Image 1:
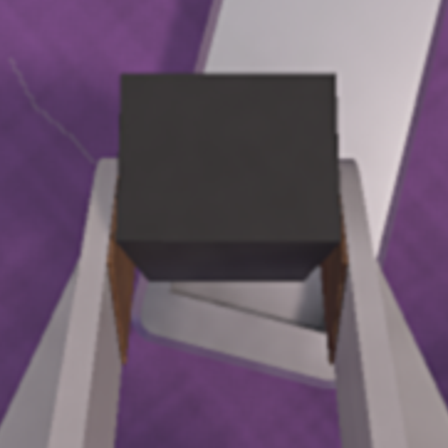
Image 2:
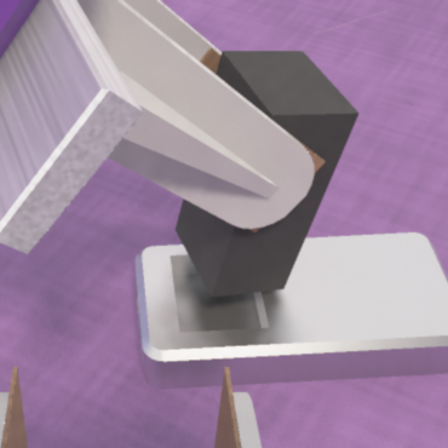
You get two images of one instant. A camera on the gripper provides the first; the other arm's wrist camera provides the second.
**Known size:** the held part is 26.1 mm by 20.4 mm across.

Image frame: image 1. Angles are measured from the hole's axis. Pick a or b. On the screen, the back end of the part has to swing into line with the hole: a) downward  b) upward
a

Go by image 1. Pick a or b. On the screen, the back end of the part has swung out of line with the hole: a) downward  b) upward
b

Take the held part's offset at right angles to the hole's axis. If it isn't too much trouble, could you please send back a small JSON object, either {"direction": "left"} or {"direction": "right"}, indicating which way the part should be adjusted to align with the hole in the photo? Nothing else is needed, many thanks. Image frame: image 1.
{"direction": "right"}

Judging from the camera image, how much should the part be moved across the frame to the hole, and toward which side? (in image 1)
6.4 mm toward the right

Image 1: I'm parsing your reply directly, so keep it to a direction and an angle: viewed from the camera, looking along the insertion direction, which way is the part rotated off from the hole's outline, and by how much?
counterclockwise 14.7°

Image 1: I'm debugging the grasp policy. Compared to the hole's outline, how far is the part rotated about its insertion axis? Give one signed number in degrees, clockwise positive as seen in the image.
-14.7°

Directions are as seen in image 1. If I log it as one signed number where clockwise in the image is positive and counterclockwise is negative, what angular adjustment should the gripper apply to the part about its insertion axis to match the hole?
14.7°

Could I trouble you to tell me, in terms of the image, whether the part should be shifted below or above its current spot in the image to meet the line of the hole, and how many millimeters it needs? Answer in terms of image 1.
Below, 5.3 mm
